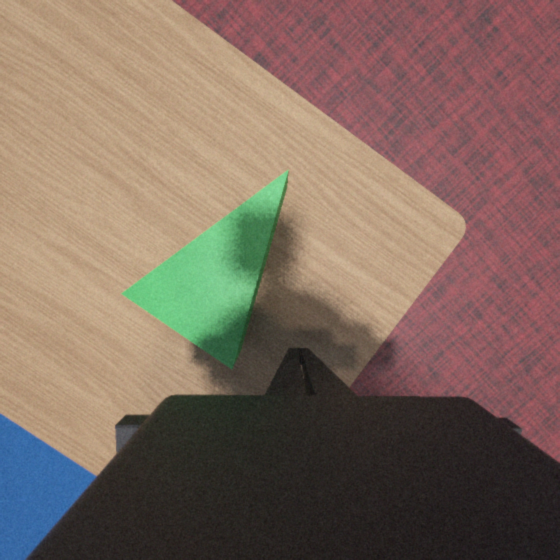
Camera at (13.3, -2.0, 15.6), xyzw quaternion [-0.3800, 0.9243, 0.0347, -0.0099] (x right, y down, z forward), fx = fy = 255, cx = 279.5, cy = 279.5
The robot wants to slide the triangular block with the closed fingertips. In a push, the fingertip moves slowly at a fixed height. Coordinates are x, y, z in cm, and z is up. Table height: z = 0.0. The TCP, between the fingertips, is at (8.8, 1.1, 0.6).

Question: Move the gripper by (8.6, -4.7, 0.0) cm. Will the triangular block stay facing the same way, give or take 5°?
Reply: No.

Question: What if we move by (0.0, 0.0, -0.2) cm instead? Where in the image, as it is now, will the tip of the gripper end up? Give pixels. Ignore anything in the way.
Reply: (298, 349)

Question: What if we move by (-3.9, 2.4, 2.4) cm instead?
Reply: (322, 449)

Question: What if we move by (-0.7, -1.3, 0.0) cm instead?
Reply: (321, 343)

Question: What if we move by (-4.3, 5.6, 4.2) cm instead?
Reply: (284, 533)

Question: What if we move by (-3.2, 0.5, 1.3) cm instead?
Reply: (334, 404)
